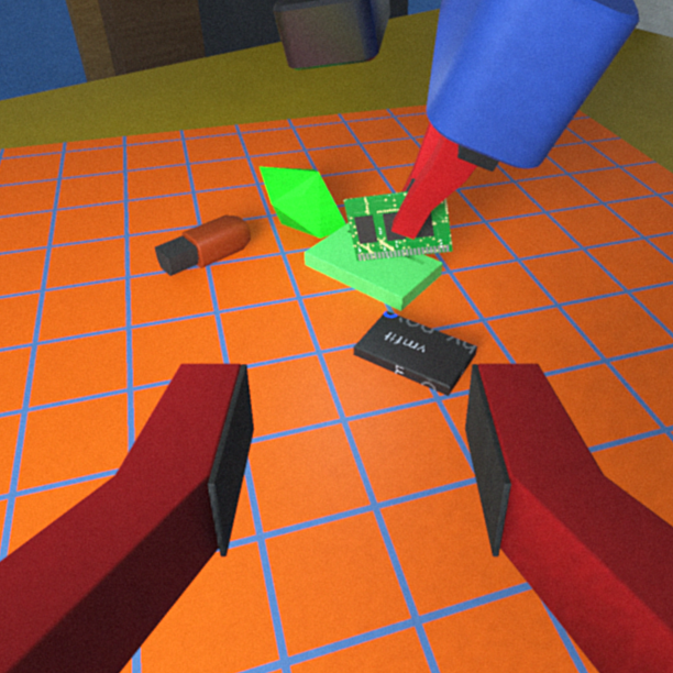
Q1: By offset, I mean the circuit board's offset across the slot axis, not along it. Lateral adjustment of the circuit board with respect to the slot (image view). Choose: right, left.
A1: Left
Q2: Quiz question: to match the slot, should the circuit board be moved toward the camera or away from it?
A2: Away from it
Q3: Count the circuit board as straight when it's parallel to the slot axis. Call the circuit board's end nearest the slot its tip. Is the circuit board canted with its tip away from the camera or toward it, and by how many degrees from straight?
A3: Tip toward the camera, 7°
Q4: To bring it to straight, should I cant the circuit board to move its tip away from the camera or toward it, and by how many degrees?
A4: Tip away from the camera, 7°
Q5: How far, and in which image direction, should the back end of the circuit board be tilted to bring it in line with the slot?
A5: 12° to the right
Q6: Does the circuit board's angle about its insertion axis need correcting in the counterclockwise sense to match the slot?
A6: No.
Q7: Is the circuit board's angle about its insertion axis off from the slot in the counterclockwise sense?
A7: Yes.
